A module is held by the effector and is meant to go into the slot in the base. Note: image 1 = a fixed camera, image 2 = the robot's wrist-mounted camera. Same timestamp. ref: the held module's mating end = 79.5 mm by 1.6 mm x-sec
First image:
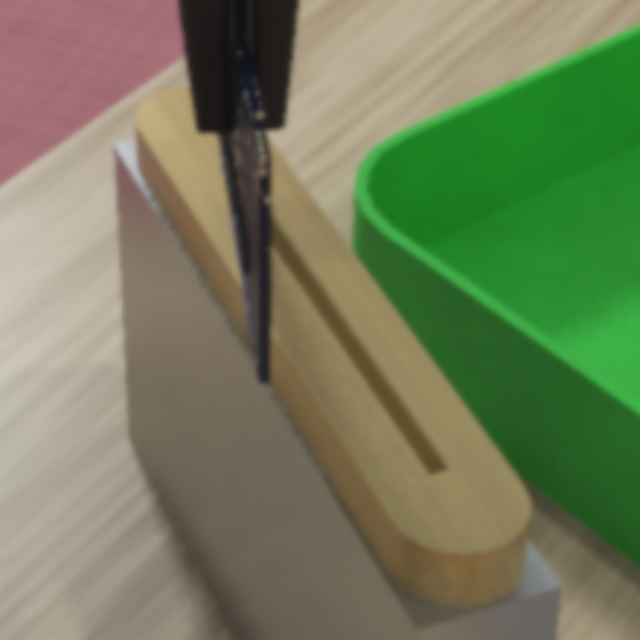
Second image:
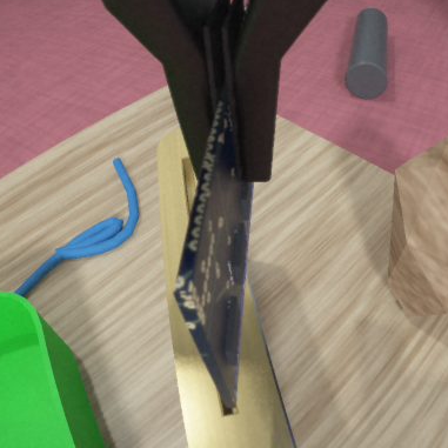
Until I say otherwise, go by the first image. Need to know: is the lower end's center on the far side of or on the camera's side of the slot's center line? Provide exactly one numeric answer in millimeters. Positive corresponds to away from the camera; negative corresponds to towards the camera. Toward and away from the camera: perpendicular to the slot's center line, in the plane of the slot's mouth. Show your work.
The first image: lower end at [235, 212], slot at [324, 303]
The second image: lower end at [246, 222], slot at [200, 257]
Let g be the gap along the axis, d the offset away from the first image's camera, and s the offset to the right in the first image
s ≈ -13.4 mm
In the first image it looks 13.1 mm out along the axis: 0.79 g + 0.61 d + 0.02 s = 13.1
In the second image it looks 4.6 mm out along the axis: 0.62 g - 0.7 d + 0.36 s = 4.6
Solving: g = 16.2 mm, d = 0.9 mm
So: 0.9
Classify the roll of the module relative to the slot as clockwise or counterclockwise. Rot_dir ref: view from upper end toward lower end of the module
clockwise
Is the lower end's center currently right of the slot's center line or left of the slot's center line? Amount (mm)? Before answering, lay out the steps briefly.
Lower end at [235, 212], slot at [324, 303]
Gap along the axis ≈ 16.2 mm
Pushed straight in, it lands at [236, 299]
Its miss has a component of 88.3 px left
Scale that way ≈ 6.61 px/mm
Offset = 88.3 / 6.61 = 13.4 mm
So: left, 13.4 mm
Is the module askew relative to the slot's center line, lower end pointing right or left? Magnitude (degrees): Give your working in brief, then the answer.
Lower end at [235, 212]
10 mm back along its center line: [234, 156]
If it were straight, that would be at [234, 156]
The difference has a component of 0.3 px right
At about 6.93 px/mm, that's 0.3 / 6.93 = 0.0 mm
Its upper end leans asin(0.0 / 10) = 0° that way
So: 0°
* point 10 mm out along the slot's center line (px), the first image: [325, 250]
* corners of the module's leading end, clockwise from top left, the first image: [206, 78], [216, 77], [269, 376], [257, 376]
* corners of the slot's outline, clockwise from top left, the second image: [182, 159], [190, 158], [235, 408], [222, 411]
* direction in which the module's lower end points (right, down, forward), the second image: [0.00, 0.75, 0.66]
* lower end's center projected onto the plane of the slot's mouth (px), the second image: [252, 266]
